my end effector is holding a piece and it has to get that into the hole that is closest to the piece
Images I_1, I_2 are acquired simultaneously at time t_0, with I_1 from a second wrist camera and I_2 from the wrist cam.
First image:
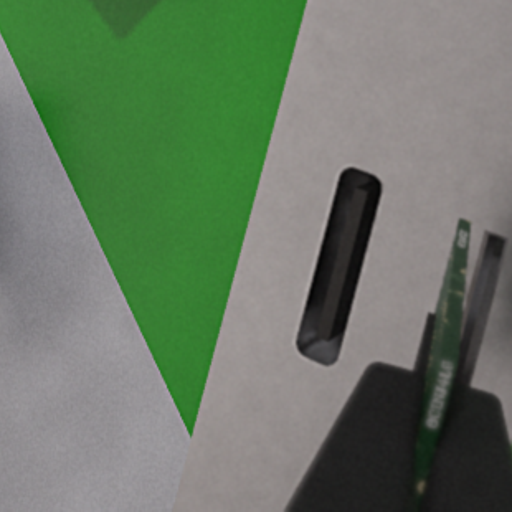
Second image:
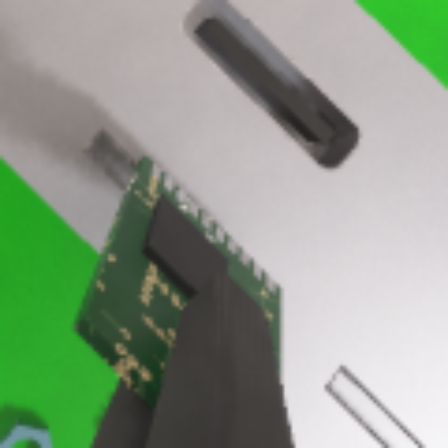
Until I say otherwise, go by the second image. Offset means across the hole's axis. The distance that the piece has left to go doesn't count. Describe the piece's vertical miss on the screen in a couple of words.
Too far down

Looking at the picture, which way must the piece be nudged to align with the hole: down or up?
Up

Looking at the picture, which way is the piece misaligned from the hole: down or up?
Down

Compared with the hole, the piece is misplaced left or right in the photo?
Right

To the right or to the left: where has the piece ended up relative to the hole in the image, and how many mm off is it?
To the right, 4.5 mm

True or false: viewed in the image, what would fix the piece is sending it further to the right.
False

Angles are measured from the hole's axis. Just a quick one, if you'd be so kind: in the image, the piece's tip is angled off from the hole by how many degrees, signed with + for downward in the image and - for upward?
-13.1°

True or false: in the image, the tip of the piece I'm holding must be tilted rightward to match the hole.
False

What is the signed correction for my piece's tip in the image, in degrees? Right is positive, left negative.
-11.4°

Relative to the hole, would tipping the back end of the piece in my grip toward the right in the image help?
Yes
